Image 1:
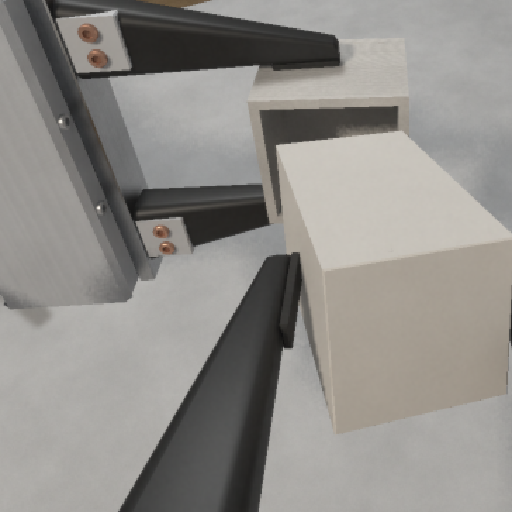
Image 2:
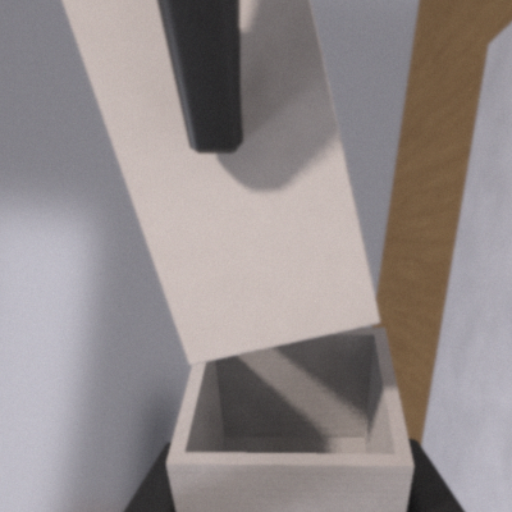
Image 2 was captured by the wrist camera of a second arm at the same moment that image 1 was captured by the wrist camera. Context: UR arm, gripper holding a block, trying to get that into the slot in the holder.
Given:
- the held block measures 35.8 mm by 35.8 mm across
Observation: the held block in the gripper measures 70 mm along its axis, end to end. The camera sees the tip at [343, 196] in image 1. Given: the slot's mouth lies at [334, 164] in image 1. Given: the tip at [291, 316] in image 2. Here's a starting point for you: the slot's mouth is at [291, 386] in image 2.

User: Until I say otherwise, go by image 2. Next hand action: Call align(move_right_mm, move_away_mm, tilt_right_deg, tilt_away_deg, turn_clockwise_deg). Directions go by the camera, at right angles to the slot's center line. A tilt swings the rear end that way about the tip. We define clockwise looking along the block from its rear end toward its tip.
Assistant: align(-0.2, -3.7, 14, -17, -2)

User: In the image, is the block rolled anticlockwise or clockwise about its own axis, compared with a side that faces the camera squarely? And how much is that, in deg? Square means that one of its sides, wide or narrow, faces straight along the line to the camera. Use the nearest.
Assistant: clockwise, 10 degrees

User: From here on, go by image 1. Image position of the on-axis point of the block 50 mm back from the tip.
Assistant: [393, 284]

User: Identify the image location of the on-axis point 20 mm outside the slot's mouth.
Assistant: [329, 206]

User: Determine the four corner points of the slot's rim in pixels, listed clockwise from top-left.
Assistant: [258, 109], [398, 105], [400, 213], [277, 216]

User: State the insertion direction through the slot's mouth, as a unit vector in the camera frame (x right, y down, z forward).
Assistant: [-0.01, -0.59, 0.81]

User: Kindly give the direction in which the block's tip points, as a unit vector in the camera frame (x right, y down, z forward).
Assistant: [-0.28, -0.33, 0.90]

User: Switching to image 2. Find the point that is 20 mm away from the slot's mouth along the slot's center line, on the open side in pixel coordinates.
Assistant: [290, 308]

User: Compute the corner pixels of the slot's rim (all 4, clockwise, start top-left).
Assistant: [212, 334], [374, 334], [395, 454], [184, 452]

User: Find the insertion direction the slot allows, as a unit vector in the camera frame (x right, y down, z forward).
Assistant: [0.02, 0.80, 0.60]

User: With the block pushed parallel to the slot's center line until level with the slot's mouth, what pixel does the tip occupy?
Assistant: [291, 375]

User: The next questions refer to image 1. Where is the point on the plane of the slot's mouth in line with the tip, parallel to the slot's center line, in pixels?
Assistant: [346, 164]

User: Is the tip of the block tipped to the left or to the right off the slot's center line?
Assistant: left
